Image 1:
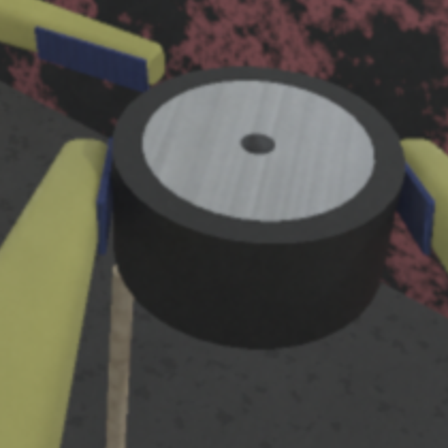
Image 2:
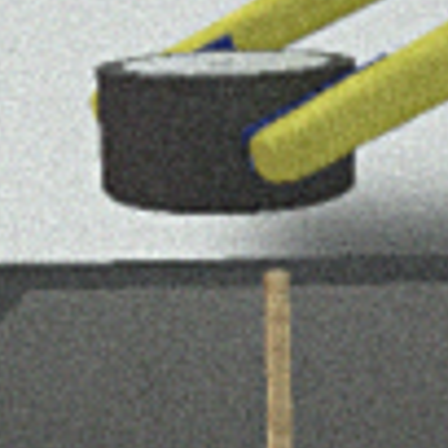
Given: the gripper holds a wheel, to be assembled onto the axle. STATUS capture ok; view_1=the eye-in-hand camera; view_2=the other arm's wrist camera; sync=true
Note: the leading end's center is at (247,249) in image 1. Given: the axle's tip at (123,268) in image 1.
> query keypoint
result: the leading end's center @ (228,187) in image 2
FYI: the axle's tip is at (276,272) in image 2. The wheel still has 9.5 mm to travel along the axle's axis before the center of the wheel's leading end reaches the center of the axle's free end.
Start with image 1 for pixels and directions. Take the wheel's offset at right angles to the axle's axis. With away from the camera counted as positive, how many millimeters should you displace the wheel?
2.8 mm
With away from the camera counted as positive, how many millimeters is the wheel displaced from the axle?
-2.8 mm
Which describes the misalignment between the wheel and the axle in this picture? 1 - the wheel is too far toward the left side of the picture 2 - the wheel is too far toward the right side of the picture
2
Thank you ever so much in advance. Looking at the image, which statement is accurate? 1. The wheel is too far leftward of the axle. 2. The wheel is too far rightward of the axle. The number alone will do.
2
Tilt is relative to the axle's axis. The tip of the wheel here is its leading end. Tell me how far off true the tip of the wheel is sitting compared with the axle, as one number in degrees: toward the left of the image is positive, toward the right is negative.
-2°
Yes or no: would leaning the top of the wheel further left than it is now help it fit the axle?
no
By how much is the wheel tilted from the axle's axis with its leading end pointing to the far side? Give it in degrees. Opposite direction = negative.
-1
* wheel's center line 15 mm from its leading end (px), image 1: (255,169)
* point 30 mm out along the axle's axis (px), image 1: (131,112)
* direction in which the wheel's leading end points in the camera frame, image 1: [-0.03, 0.81, 0.59]
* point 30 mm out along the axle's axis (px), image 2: (270,58)
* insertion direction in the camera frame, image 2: [0.04, 0.98, 0.20]
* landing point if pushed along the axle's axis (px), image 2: (230,247)
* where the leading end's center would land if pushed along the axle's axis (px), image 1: (240,294)
